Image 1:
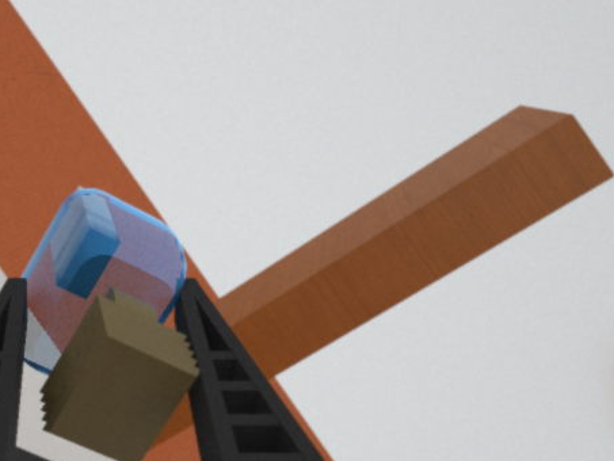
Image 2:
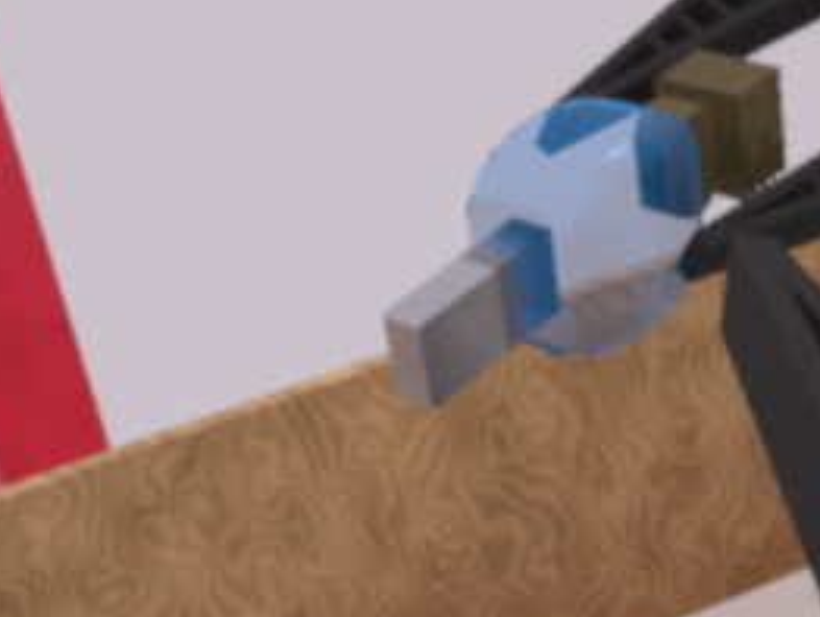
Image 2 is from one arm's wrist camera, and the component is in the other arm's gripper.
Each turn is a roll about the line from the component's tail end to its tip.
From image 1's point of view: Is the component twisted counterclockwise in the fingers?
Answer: No
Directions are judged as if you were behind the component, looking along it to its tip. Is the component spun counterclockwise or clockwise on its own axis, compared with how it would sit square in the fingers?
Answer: Clockwise
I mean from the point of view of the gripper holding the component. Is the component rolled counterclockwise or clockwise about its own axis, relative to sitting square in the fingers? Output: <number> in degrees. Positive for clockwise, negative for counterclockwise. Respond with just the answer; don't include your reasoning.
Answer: 28.5
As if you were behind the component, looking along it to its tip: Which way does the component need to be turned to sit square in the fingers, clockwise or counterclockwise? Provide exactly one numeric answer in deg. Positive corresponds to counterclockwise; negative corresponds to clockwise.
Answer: 28.5
